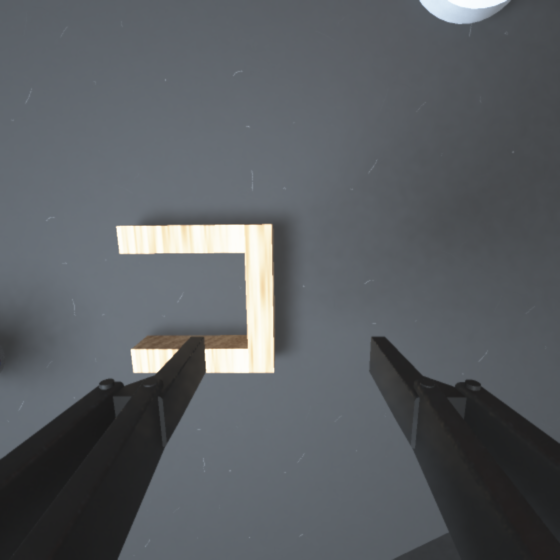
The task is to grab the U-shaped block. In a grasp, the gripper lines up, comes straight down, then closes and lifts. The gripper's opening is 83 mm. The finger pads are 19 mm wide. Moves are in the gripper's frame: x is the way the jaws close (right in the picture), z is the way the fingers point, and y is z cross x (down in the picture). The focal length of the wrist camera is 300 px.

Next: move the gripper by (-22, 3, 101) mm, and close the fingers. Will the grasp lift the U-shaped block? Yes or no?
Yes

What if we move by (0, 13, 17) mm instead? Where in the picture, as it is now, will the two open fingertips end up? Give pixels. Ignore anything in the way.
(214, 362) and (360, 362)

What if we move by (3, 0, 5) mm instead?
(212, 350) and (372, 350)

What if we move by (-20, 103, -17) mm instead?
(169, 552) and (329, 554)

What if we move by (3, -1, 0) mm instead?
(210, 352) and (375, 352)
